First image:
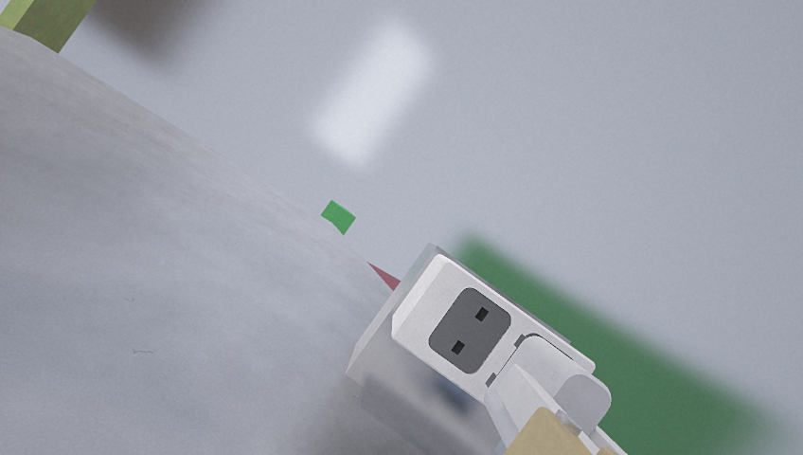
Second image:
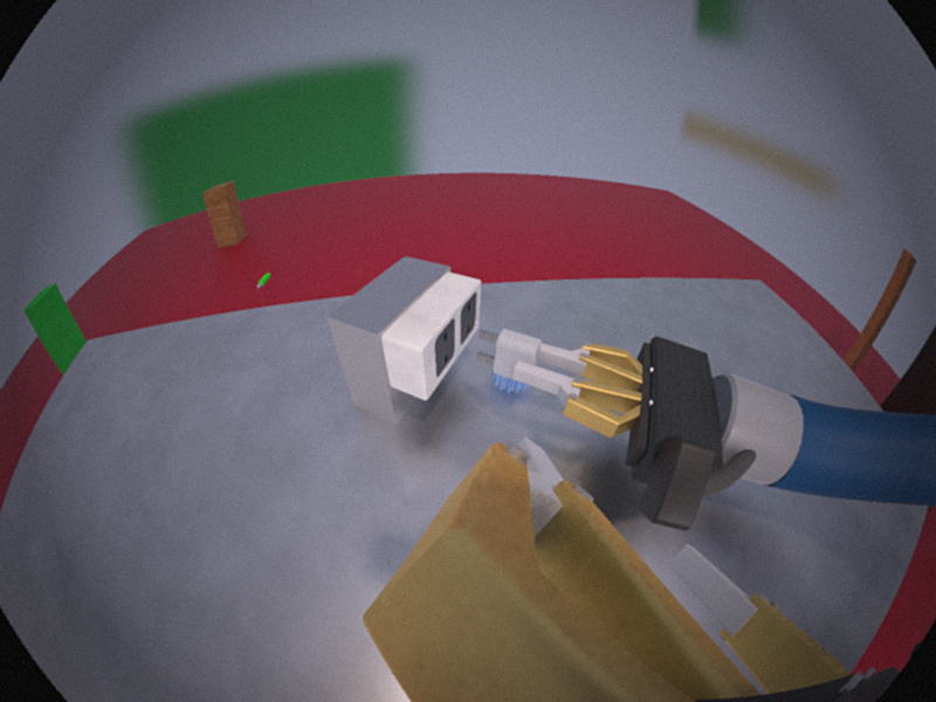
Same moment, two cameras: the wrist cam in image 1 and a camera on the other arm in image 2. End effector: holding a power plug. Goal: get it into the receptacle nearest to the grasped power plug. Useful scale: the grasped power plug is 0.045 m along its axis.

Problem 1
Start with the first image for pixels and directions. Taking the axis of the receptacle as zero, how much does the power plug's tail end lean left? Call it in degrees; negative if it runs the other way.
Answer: 0
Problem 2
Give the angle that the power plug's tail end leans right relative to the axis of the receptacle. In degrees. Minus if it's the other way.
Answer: 0
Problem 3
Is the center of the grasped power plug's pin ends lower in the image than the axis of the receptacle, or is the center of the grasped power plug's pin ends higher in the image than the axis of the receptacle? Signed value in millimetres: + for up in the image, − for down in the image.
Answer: -5.8
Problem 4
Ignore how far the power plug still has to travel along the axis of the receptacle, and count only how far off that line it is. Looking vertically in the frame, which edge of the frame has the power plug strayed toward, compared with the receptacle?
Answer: The bottom edge
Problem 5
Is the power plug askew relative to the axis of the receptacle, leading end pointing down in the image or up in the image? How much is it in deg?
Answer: 0°
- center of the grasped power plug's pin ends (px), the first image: [506, 360]
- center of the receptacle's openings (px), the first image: [469, 331]
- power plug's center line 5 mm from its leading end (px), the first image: [510, 365]
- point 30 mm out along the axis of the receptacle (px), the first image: [487, 355]
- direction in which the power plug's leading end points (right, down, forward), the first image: [0.00, 0.00, 1.00]
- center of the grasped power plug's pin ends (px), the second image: [478, 344]
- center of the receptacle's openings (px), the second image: [445, 348]
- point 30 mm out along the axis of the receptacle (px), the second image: [482, 360]
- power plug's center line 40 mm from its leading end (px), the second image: [529, 360]
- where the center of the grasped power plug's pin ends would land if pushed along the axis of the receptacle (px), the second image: [453, 336]
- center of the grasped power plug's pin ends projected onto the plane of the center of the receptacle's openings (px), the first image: [490, 341]
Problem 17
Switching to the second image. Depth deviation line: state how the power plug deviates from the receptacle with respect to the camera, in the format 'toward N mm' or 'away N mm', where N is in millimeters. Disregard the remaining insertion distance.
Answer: away 7.8 mm
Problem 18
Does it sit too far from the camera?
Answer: Yes.
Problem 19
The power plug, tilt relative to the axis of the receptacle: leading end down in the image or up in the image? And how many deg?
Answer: 0°
